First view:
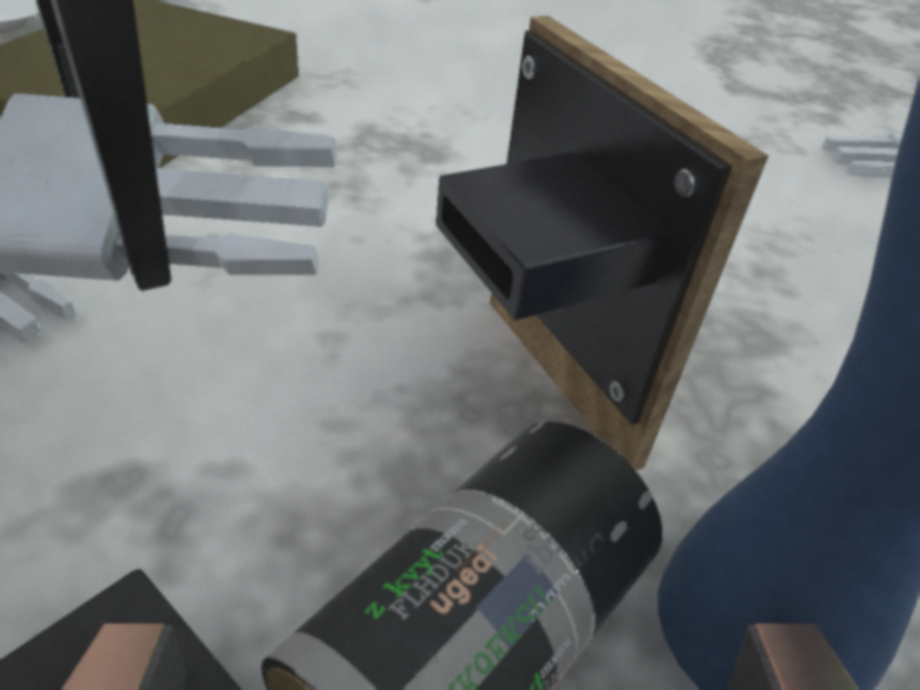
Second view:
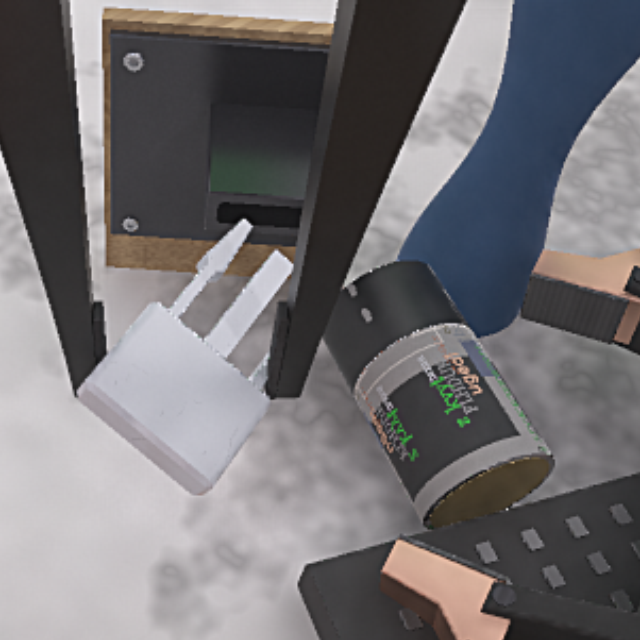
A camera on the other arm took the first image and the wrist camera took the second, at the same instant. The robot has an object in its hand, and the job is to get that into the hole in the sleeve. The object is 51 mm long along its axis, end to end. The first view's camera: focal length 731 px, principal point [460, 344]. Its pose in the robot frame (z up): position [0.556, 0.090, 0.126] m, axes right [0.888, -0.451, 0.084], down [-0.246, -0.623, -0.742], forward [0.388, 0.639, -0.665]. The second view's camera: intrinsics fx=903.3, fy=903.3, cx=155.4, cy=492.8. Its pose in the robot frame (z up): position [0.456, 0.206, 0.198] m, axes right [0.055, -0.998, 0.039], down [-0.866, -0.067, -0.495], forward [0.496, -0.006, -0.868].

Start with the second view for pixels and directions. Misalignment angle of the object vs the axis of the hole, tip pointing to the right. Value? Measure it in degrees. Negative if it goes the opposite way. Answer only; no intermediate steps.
29
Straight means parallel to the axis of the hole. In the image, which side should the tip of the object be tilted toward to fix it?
Left
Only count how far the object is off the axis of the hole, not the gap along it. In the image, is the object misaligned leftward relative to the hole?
No
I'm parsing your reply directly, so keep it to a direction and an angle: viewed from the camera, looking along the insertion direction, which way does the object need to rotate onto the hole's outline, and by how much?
counterclockwise 23°
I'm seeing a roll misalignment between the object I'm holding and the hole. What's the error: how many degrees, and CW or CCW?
23° CW
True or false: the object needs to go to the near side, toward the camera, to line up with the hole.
False
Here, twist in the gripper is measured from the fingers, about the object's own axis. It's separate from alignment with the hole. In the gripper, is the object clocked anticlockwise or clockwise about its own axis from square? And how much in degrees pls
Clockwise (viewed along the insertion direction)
Clockwise, 25°
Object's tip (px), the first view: [325, 204]
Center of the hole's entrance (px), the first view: [474, 245]
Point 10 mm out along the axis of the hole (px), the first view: [423, 256]
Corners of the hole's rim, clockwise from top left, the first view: [443, 192], [514, 272], [509, 302], [440, 221]
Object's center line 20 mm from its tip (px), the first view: [193, 194]
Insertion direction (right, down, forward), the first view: [0.89, -0.25, 0.39]
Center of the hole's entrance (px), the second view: [275, 216]
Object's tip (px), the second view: [281, 262]
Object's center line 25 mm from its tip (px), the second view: [216, 346]
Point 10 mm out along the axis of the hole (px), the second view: [275, 249]
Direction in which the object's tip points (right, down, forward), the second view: [0.54, -0.73, 0.41]
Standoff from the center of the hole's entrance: 26 mm
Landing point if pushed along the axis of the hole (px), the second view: [279, 170]
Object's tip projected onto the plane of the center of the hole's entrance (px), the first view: [479, 177]
